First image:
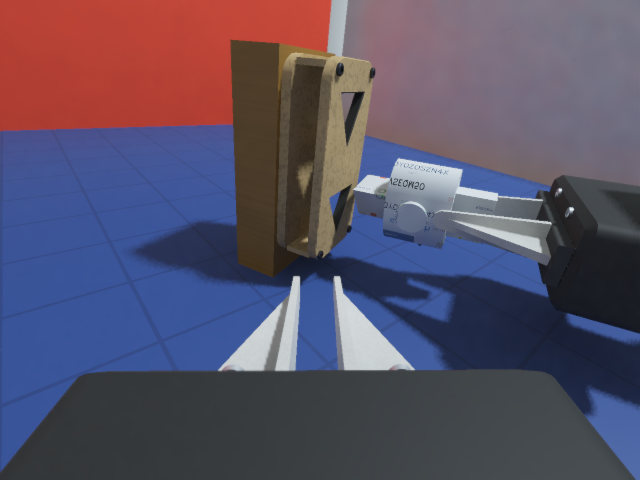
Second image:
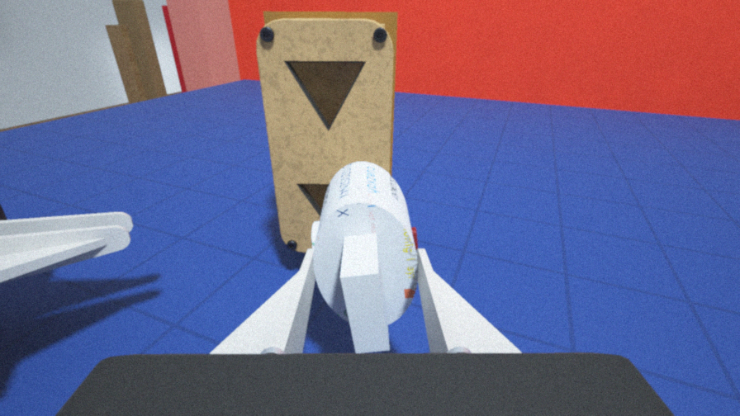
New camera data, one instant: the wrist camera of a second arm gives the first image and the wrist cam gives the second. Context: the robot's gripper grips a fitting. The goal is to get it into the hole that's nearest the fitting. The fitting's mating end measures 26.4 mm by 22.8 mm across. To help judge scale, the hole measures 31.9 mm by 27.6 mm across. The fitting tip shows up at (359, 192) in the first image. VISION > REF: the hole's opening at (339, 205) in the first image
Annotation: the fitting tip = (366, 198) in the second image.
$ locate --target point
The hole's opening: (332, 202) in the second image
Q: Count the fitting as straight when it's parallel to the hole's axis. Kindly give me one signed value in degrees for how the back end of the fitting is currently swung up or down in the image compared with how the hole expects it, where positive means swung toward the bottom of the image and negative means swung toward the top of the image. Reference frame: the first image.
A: -2°
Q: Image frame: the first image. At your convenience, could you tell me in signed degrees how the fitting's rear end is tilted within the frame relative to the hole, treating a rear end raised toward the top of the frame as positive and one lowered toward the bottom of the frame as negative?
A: +2°
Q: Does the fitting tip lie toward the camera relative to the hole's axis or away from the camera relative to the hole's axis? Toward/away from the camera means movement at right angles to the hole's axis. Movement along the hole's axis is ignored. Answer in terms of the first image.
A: away
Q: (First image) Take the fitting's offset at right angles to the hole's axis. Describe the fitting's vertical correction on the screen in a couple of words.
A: Move it down
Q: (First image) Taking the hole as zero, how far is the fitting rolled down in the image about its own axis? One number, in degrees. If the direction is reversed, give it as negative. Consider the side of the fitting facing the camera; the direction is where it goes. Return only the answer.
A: 8
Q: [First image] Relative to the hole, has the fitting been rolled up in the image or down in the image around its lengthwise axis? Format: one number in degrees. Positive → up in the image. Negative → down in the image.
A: -8
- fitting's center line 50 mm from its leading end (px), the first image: (438, 208)
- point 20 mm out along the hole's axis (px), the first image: (369, 213)
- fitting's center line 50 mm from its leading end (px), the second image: (366, 258)
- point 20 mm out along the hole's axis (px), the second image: (327, 222)
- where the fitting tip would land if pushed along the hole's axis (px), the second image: (366, 192)
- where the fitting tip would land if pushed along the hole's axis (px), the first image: (351, 190)
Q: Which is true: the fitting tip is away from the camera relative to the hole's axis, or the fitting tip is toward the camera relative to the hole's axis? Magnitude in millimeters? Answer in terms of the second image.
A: toward, 7.5 mm
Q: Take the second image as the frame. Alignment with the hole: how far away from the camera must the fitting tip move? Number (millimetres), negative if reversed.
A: 7.5
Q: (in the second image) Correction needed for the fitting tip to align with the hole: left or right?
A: left
